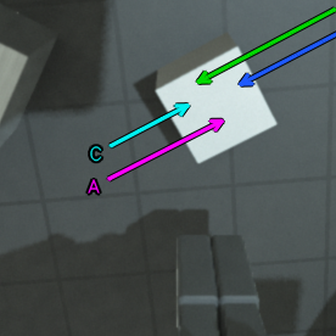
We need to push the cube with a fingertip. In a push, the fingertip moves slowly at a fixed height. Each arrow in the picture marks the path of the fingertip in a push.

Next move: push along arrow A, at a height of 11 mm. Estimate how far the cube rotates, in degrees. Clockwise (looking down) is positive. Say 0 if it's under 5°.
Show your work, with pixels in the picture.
The push goes from [109, 178] to [221, 121].
In the picture, it goes mostly right.
The center of mass is at [213, 95].
The push's line passes below the center of mass.
Pushing right, below the center of mass, turns it counterclockwise.
Answer: -46
